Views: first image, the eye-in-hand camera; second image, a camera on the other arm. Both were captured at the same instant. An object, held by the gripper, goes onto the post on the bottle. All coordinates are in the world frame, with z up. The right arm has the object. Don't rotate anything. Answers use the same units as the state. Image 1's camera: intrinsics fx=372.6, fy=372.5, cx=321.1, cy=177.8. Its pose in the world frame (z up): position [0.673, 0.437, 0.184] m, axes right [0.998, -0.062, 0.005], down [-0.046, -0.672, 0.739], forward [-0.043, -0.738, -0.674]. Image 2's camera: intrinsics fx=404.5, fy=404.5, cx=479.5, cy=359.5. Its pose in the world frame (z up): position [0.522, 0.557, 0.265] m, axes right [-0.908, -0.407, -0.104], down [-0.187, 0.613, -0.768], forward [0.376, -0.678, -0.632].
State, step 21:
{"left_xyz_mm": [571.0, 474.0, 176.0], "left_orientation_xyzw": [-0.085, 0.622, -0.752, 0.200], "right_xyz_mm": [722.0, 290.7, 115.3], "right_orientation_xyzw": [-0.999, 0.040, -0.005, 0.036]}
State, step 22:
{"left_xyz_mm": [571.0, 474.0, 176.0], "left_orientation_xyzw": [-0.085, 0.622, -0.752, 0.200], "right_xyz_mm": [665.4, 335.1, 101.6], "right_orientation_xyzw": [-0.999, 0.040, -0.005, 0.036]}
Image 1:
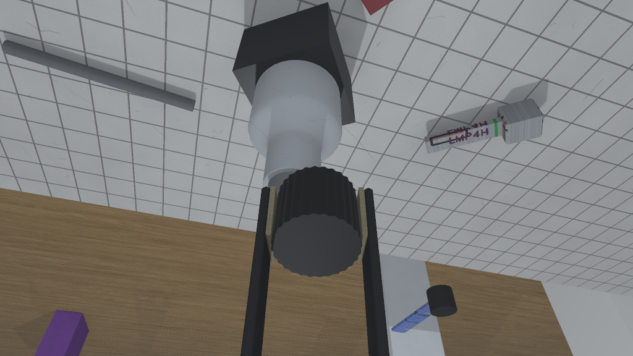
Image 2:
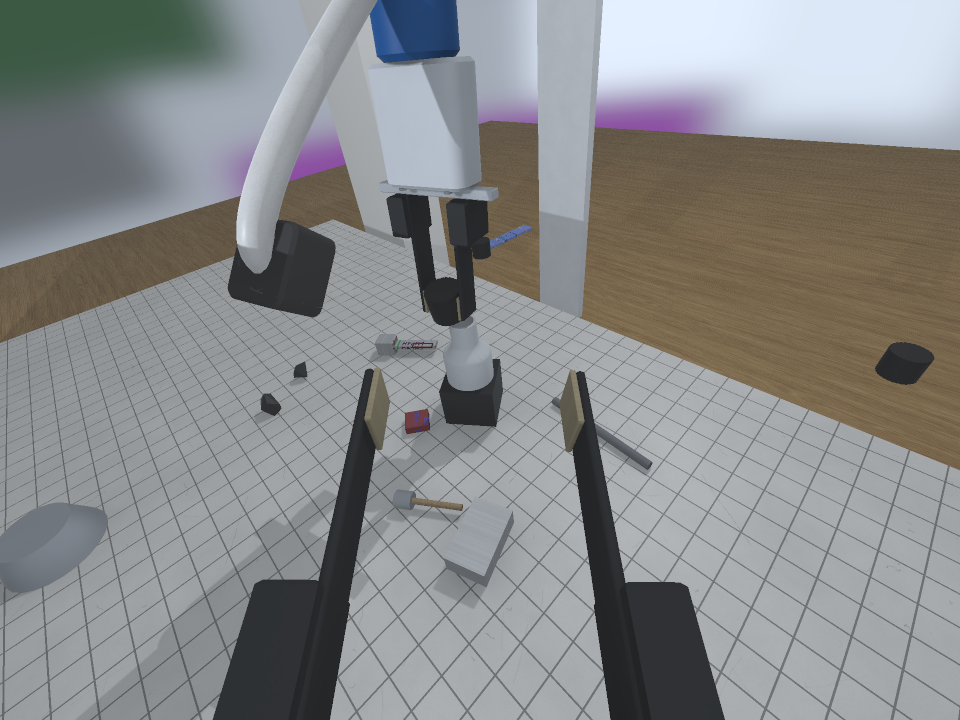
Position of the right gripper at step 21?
[722.0, 290.7, 115.3]
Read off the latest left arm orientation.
[-0.085, 0.622, -0.752, 0.200]
